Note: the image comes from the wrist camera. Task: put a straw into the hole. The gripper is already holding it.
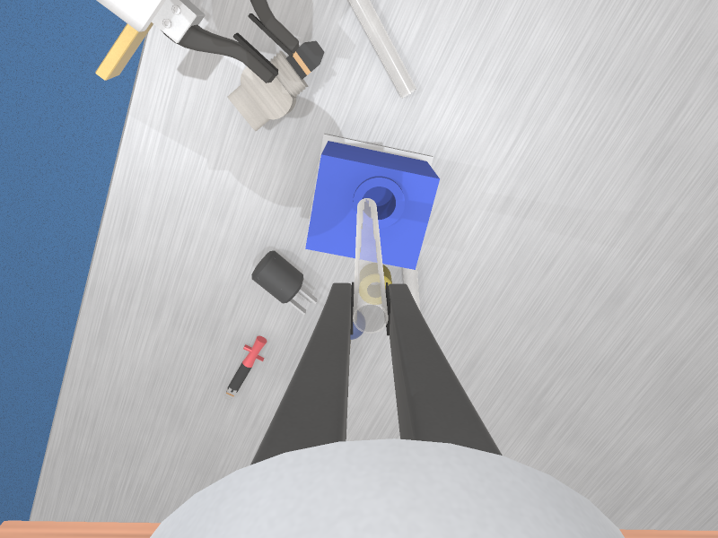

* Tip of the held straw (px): x=366, y=207
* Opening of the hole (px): x=378, y=203
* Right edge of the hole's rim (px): x=395, y=201
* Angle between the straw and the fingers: 3.0°
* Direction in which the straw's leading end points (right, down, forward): [0.01, -0.39, 0.92]
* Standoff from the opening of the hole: 7.6 mm
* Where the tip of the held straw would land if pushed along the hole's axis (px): x=366, y=204
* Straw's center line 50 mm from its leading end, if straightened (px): x=368, y=236

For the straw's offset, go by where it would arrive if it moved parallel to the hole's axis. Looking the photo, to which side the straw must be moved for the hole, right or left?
Right

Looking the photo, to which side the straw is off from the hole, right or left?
Left

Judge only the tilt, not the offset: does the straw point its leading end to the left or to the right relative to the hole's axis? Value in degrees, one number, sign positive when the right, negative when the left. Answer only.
0.1
